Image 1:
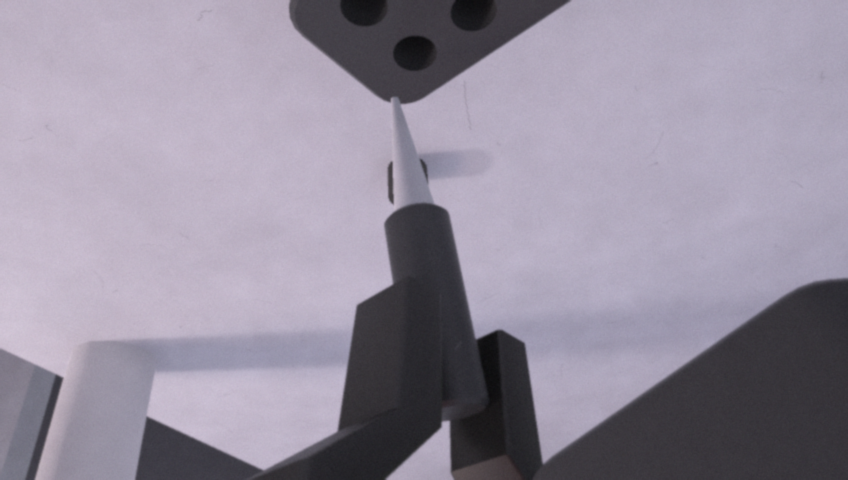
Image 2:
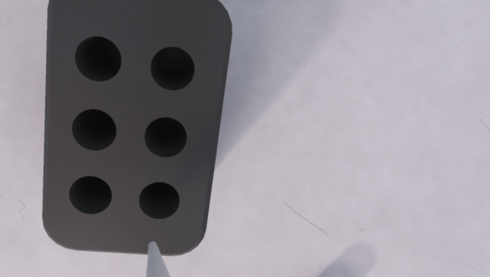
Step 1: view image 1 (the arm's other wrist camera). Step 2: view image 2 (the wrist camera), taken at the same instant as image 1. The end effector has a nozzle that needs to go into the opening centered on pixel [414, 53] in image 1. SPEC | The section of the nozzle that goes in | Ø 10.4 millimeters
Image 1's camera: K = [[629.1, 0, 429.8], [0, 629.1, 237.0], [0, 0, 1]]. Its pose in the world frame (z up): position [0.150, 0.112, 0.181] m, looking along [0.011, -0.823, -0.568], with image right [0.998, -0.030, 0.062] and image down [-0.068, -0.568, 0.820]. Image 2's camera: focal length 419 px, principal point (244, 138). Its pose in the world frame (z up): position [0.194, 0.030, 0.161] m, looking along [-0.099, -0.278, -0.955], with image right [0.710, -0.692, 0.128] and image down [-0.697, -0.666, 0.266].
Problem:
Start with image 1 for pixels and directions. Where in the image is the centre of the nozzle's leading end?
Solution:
(394, 99)
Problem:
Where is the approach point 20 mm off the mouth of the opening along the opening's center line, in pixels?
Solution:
(418, 105)
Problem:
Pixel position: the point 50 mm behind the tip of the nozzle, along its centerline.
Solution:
(425, 269)
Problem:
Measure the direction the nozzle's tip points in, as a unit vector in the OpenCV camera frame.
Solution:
[-0.17, -0.87, 0.46]
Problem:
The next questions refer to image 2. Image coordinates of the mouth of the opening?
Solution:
(159, 200)
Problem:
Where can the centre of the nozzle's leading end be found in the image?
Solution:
(152, 244)
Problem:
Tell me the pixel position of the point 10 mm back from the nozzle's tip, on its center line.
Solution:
(155, 265)
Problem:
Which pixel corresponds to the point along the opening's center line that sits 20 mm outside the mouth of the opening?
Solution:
(154, 233)
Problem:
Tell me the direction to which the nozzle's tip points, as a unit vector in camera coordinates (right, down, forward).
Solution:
[-0.28, -0.27, 0.92]
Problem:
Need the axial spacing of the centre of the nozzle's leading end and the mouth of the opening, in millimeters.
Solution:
12.5 mm
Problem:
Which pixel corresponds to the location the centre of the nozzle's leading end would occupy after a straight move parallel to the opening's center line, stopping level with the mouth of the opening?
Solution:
(156, 223)
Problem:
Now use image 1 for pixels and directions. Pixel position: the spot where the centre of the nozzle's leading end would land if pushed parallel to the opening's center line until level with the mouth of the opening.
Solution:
(393, 67)
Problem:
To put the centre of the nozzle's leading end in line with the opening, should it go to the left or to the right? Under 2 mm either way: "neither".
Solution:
Right
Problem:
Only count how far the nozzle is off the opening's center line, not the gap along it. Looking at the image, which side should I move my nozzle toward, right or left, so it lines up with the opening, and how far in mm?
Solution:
Right, 6.1 mm
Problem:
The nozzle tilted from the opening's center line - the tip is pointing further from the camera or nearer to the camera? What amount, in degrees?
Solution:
Nearer, 6.8°
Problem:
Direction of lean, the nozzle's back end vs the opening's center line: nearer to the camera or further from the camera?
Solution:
Further
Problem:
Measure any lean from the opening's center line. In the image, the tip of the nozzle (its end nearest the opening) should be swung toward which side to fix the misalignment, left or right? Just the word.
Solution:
right
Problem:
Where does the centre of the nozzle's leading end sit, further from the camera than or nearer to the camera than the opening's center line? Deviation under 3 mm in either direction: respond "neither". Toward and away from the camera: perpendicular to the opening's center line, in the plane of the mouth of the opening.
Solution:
Further
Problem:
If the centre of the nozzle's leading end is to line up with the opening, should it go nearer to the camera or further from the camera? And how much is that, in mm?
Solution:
Nearer, 4.4 mm
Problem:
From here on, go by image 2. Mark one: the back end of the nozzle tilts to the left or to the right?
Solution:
right
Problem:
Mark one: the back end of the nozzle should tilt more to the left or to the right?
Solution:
left
